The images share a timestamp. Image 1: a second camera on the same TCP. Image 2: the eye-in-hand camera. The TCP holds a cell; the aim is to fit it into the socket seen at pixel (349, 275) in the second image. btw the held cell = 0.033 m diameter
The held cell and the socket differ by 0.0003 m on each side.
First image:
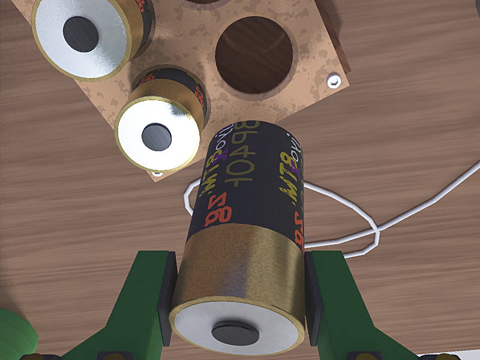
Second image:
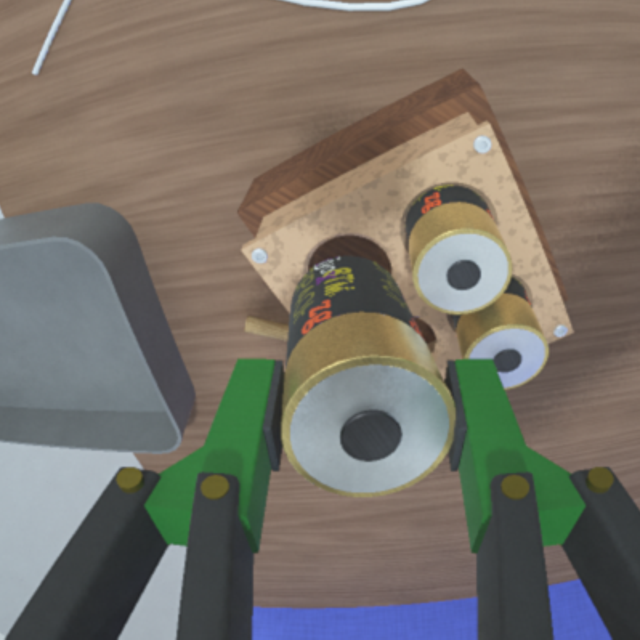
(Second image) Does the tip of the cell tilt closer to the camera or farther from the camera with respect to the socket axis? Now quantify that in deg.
Farther, 14 deg
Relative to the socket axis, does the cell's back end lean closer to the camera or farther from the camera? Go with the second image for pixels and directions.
Closer
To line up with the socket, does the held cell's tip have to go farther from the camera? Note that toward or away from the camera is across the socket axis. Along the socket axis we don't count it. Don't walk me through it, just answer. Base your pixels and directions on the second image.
Yes
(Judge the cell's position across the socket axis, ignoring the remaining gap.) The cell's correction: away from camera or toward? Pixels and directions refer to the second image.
Away from the camera.
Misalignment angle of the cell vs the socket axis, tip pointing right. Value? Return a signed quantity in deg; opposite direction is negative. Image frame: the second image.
-5
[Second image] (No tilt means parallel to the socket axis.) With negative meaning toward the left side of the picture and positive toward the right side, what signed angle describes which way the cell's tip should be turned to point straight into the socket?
+5°
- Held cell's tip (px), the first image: (255, 157)
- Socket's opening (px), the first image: (254, 59)
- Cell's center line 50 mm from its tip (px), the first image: (240, 289)
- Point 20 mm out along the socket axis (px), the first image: (255, 73)
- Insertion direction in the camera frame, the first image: [0.00, -0.53, 0.85]
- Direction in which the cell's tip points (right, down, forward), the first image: [0.10, -0.72, 0.69]
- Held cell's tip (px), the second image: (347, 309)
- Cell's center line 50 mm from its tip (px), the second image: (364, 402)
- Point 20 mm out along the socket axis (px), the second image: (348, 304)
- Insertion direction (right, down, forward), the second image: [0.00, -0.53, 0.85]
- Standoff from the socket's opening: 50.2 mm
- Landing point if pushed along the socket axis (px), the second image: (351, 229)
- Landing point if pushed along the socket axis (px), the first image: (251, 104)
